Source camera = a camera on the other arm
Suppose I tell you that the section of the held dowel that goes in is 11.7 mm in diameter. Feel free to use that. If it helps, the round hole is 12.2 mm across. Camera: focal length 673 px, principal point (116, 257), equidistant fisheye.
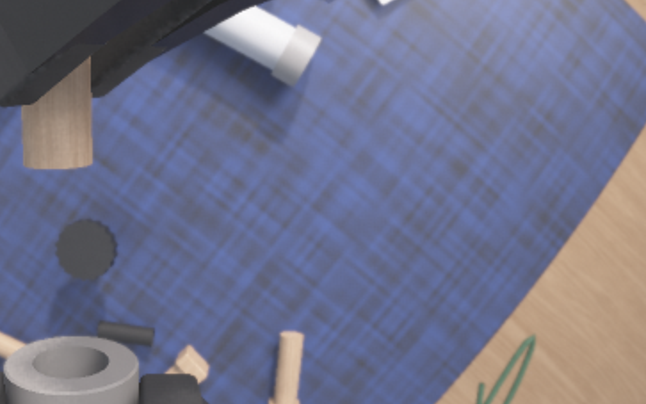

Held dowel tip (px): (58, 163)
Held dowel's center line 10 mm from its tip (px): (56, 105)
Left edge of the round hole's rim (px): (32, 362)
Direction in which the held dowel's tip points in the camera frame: [0.01, 0.96, 0.28]
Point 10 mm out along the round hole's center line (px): (68, 302)
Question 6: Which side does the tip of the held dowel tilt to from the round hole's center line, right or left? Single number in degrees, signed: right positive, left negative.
0
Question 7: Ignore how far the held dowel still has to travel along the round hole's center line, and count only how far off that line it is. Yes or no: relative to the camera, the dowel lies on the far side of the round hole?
Yes
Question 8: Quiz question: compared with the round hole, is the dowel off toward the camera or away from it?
Away from it
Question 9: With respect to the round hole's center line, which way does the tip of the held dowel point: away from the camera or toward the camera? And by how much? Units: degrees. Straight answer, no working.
0°
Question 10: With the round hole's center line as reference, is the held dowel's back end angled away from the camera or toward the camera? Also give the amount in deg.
0°
